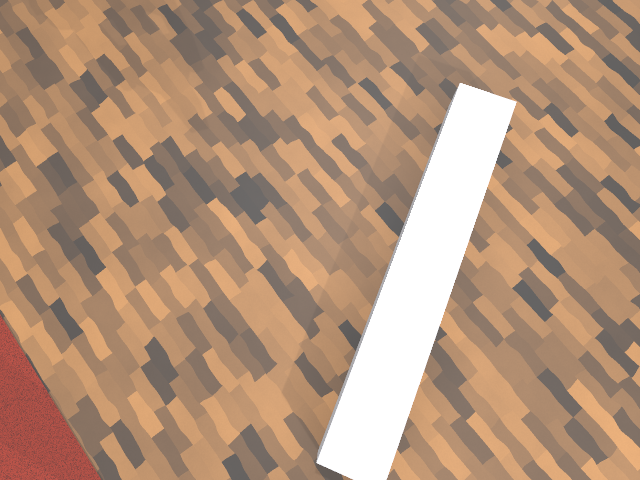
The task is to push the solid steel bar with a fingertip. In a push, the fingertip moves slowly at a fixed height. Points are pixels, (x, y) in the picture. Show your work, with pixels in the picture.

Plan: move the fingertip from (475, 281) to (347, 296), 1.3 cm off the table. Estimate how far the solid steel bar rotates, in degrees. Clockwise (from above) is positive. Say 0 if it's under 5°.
Center of mass: (420, 270)
Looking along the push, its line passes 1.1 cm left of the center of mass.
Pushing on the left turns it clockwise.
Answer: 23
